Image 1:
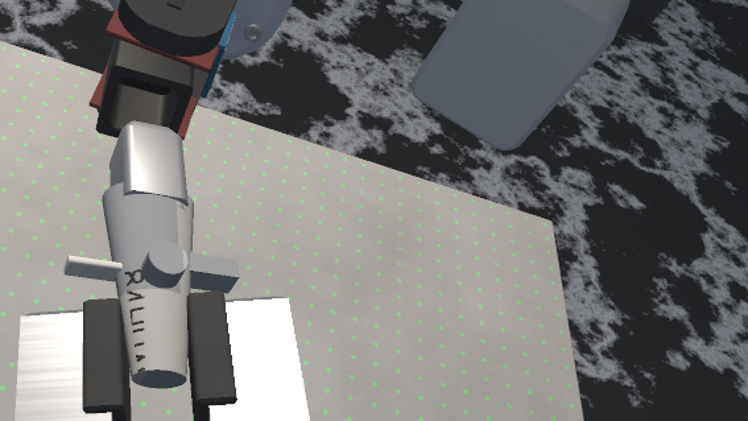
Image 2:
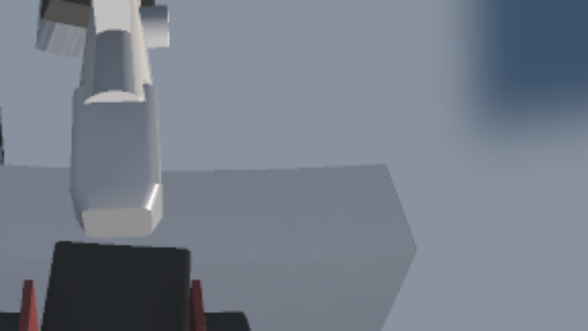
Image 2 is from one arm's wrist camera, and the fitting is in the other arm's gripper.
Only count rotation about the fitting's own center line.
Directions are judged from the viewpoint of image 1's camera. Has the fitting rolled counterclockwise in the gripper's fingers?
no

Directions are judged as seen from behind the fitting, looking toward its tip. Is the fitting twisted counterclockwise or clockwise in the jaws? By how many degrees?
20° clockwise

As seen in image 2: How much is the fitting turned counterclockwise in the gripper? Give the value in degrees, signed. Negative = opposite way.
20
